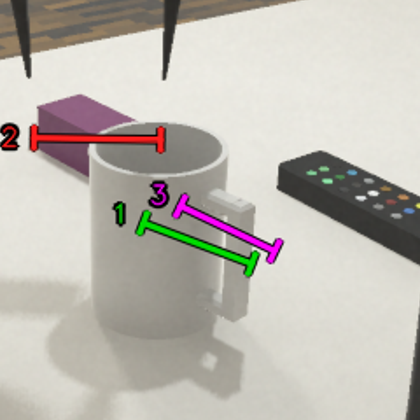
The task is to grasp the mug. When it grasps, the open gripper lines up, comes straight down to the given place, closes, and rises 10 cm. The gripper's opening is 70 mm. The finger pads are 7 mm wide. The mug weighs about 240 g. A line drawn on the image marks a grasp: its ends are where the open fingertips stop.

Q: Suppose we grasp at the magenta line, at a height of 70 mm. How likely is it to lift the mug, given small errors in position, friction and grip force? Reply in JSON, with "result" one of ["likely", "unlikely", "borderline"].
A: {"result": "likely"}
